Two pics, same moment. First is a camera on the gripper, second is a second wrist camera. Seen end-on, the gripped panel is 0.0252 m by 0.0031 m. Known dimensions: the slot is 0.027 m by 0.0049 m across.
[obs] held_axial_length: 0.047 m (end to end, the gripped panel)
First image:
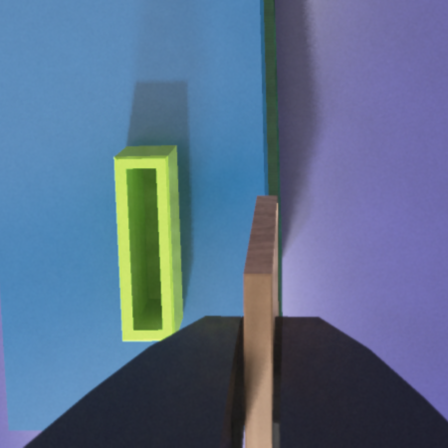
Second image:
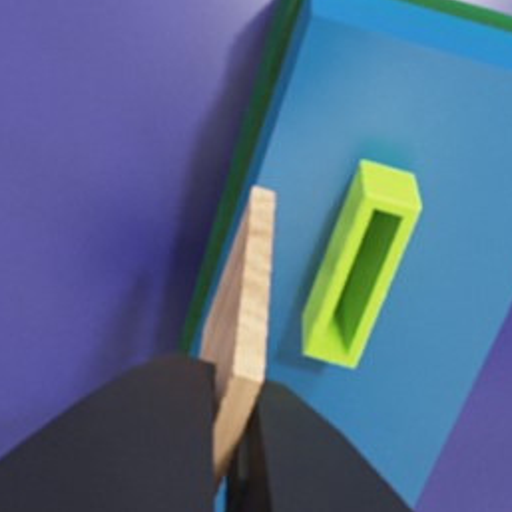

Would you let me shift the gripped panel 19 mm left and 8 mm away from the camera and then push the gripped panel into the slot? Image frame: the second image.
Not yet. That move goes the wrong way. Move the gripped panel 19 mm right and 8 mm away from the camera. Then push it straight in.
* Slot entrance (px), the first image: (144, 250)
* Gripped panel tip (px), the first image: (267, 276)
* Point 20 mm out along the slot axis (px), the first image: (125, 282)
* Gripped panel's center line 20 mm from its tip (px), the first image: (264, 314)
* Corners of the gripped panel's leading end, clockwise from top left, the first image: (256, 195), (277, 195), (278, 354), (258, 354)
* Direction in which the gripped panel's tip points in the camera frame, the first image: [0.07, -0.15, 0.99]
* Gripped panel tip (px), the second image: (238, 261)
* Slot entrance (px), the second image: (359, 285)
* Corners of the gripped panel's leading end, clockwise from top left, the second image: (253, 186), (274, 192), (223, 332), (204, 326)
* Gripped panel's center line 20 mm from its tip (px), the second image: (229, 333)
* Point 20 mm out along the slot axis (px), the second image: (366, 355)
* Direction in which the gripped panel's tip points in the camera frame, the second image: [0.11, -0.43, 0.90]
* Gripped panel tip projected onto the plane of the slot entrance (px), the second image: (241, 237)
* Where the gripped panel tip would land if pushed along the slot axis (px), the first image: (268, 263)
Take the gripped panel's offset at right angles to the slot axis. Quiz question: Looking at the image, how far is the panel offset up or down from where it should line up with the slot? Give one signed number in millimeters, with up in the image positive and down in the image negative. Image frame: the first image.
-2 mm
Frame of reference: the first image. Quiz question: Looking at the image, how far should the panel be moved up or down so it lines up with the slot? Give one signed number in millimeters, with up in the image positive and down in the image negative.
+2 mm
